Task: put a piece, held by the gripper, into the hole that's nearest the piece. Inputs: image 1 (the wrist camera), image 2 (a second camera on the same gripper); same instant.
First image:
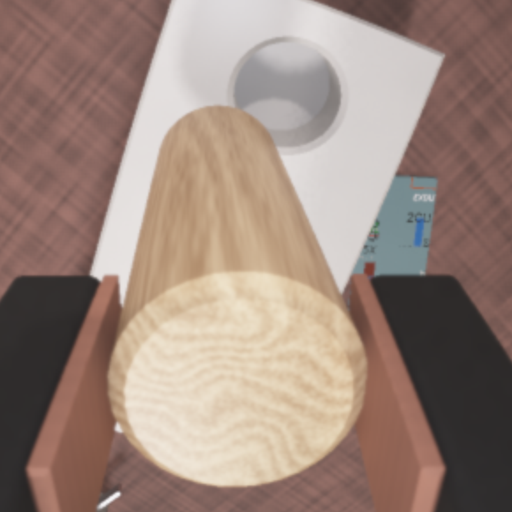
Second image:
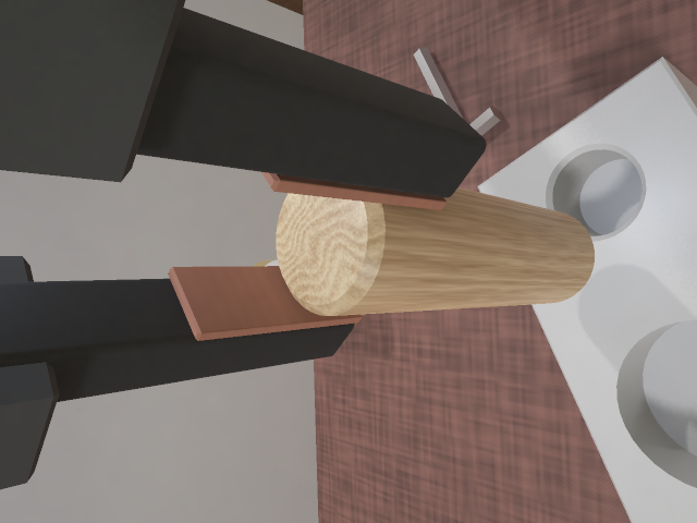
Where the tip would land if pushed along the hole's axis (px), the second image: (580, 257)
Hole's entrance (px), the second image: (592, 192)
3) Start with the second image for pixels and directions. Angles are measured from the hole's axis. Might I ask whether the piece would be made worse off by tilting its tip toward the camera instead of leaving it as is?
No
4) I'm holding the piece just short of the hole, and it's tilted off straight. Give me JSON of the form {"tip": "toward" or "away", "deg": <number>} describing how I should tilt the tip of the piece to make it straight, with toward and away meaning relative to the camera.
{"tip": "toward", "deg": 1.7}
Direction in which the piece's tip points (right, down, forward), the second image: [0.71, 0.03, 0.71]
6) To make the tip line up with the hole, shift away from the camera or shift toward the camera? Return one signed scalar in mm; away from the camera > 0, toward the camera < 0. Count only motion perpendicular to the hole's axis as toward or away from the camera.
-0.4
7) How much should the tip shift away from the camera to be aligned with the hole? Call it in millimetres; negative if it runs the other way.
-0.4
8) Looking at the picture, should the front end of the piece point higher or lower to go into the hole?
higher
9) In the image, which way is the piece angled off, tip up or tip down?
Tip down
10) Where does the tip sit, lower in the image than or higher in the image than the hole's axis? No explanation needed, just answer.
Lower
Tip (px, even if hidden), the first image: (217, 162)
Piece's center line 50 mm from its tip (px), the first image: (224, 239)
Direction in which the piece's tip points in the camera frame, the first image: [-0.05, -0.44, 0.90]
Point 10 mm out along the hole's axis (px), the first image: (291, 103)
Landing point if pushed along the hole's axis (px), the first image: (219, 140)
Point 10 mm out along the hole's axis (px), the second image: (579, 189)
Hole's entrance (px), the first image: (288, 96)
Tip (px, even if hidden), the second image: (549, 257)
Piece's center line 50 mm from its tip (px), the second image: (460, 249)
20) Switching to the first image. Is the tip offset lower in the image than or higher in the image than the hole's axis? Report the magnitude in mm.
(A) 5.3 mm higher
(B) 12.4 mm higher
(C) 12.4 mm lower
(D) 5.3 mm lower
C
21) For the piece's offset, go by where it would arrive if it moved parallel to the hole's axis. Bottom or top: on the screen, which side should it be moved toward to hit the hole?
top
